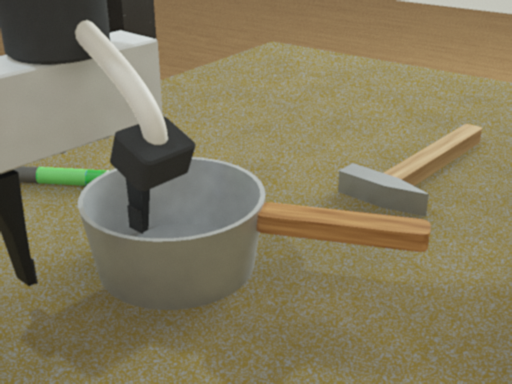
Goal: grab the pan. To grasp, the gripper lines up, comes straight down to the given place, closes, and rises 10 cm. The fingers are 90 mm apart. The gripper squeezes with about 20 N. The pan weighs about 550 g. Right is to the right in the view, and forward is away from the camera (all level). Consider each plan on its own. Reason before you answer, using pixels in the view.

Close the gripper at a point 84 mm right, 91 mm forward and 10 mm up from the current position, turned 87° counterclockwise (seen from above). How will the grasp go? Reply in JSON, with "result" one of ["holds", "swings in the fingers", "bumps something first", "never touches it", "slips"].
Open fingertips: [175, 170] and [244, 204]
Their height above the table: 35 mm
Way in: a finger hits the pan at [251, 173].
Answer: {"result": "bumps something first"}

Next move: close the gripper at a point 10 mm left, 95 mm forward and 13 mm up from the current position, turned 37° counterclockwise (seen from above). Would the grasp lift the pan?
Open fingertips: [81, 206] and [113, 160]
Their height above the table: 39 mm
Way in: clear.
Between the pads: nothing. They close 5 mm to the side of it.
Answer: No.
